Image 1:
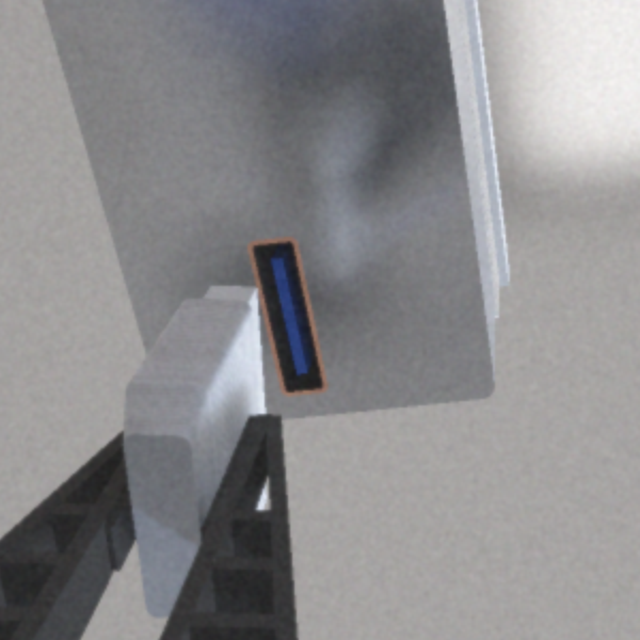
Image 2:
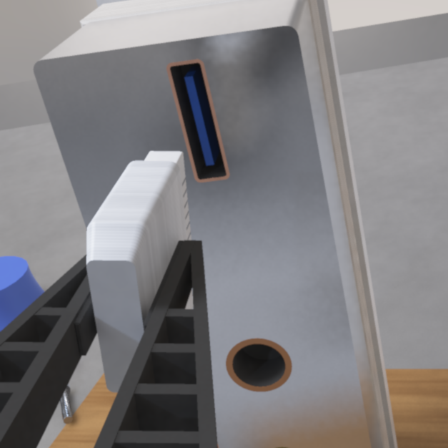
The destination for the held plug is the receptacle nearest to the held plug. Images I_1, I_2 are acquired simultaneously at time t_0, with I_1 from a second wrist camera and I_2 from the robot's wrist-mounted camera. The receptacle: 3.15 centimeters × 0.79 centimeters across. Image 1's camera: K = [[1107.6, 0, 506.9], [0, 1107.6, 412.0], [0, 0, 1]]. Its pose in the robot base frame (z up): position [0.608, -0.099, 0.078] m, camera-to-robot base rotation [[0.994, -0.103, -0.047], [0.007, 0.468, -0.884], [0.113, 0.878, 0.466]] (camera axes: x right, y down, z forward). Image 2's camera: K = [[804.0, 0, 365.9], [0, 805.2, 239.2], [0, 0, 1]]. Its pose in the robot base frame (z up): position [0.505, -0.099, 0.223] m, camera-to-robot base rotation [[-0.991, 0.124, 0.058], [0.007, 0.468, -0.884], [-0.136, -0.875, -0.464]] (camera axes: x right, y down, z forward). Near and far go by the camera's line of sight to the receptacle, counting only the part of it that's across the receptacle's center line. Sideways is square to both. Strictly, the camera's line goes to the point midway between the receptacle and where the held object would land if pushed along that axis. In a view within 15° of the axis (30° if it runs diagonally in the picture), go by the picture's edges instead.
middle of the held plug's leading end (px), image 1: (240,374)
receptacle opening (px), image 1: (289,319)
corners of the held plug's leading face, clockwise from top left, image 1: (210,284), (257,286), (268,457), (226,456)
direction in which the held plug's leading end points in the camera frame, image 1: [-0.01, -0.47, 0.88]
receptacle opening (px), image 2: (199,123)
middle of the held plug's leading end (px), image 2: (173,215)
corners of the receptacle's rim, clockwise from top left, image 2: (169,66), (199,62), (227,176), (198,179)
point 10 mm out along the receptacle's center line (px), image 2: (192,136)
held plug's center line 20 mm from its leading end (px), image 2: (152,259)
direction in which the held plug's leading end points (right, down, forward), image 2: [-0.01, -0.47, 0.88]
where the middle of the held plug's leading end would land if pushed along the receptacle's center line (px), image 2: (204,149)
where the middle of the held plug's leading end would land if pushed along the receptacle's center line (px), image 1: (283,284)
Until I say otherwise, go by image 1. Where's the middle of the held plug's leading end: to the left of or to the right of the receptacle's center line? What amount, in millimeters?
3.7 mm left
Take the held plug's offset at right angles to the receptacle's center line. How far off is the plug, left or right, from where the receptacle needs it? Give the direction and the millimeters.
3.7 mm left
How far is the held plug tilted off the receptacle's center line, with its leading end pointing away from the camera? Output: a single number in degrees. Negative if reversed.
0
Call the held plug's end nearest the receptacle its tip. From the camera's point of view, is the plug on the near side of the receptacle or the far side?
The near side.
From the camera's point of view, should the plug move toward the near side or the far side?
Toward the far side.
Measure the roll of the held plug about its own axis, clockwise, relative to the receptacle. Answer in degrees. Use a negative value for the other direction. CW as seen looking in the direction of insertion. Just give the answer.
9
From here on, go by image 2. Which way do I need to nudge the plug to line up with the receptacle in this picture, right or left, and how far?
Left, 4.1 mm
